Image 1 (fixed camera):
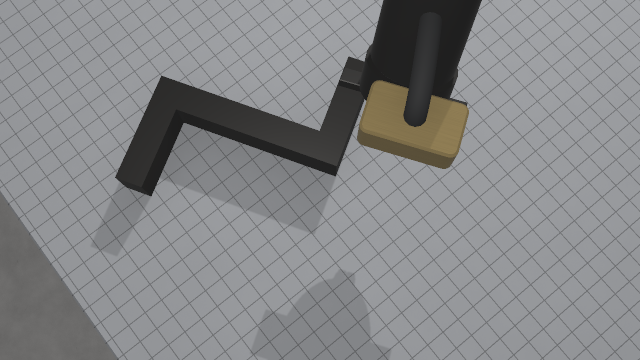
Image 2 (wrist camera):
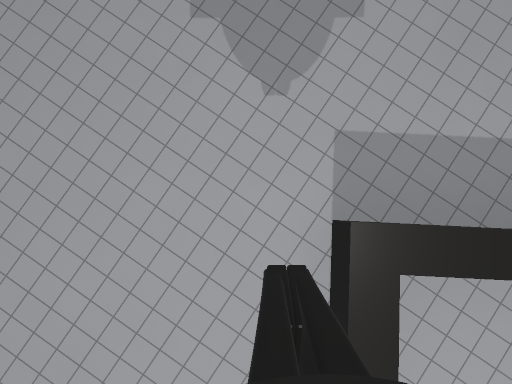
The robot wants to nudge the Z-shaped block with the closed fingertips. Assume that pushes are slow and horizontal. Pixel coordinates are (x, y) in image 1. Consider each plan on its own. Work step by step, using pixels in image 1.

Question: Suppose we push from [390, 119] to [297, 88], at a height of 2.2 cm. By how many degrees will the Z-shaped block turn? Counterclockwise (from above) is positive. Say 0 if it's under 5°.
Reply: Center of mass: [249, 126]
Looking along the push, its line passes 4.5 cm right of the center of mass.
Pushing on the right turns it counterclockwise.
Answer: 16

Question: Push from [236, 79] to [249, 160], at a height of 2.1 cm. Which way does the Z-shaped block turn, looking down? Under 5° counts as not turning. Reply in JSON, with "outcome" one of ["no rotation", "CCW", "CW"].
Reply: Center of mass: [249, 126]
Looking along the push, its line passes 0.4 cm right of the center of mass.
The fingertip meets that side 30° from head-on, so it slides along it, and the force ends up right of the center of mass.
That turns it counterclockwise.
Answer: {"outcome": "CCW"}

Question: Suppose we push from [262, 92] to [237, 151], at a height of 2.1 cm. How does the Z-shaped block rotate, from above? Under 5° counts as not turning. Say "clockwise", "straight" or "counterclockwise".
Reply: Center of mass: [249, 126]
The line of the push goes through the center of mass.
That leaves almost no lever to turn it.
Answer: straight

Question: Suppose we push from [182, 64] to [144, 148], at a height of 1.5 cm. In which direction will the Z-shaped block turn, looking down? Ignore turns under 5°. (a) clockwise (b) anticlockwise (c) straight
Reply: Center of mass: [249, 126]
Looking along the push, its line passes 7.7 cm right of the center of mass.
Pushing on the right turns it counterclockwise.
Answer: b
